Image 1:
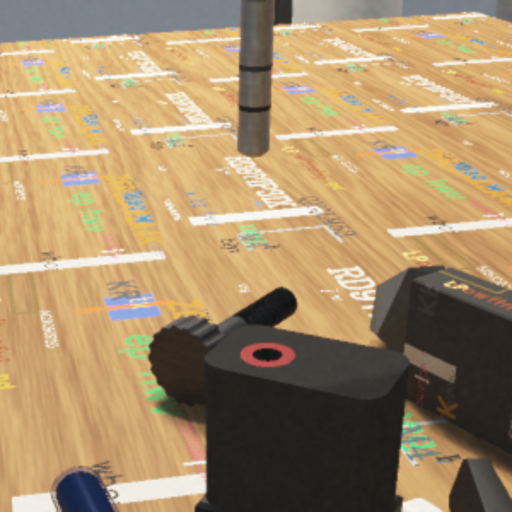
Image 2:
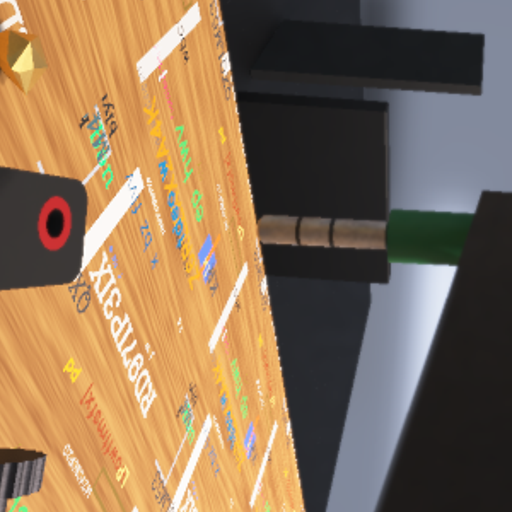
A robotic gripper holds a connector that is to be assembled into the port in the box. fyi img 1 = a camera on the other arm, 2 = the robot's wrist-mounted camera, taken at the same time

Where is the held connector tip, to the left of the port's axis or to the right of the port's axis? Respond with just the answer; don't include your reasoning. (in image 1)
Left
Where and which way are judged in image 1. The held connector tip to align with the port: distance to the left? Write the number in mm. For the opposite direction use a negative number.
-4.0
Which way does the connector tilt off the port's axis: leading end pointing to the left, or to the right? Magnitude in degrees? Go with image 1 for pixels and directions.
Left, 1 deg
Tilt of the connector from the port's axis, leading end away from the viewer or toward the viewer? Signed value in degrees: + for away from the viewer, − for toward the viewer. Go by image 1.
2
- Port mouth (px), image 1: x=267, y=354
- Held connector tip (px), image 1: x=252, y=154
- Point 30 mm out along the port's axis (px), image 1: x=271, y=224
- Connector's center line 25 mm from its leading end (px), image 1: x=257, y=21
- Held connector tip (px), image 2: x=259, y=228
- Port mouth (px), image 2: x=55, y=223
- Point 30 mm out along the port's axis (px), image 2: x=189, y=233
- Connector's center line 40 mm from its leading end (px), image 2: x=435, y=238
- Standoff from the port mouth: 44.7 mm
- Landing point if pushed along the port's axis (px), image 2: x=64, y=214
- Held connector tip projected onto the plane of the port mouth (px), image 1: x=249, y=355
